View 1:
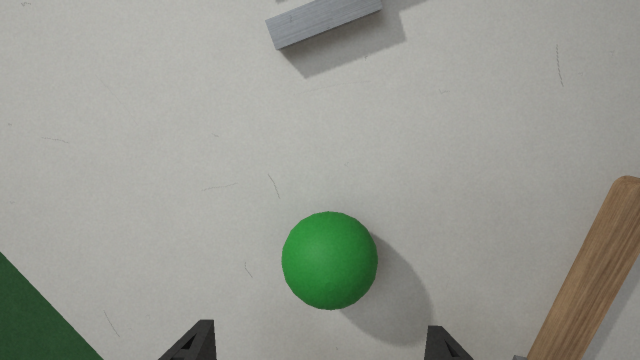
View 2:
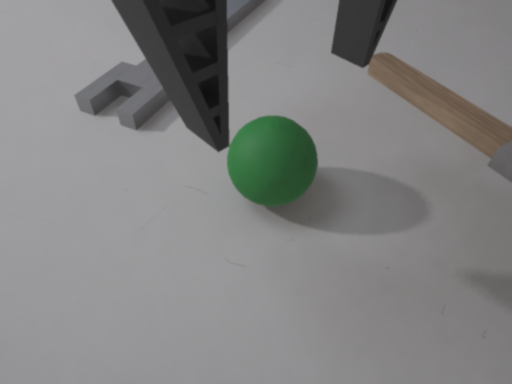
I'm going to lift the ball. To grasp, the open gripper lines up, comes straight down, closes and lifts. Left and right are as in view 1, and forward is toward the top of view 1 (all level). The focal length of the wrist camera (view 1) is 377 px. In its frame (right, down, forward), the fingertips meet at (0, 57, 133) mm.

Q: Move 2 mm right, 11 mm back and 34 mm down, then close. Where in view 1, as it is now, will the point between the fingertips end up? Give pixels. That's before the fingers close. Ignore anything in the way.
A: (325, 310)

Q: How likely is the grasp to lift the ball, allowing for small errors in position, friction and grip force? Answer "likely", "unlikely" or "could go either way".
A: unlikely
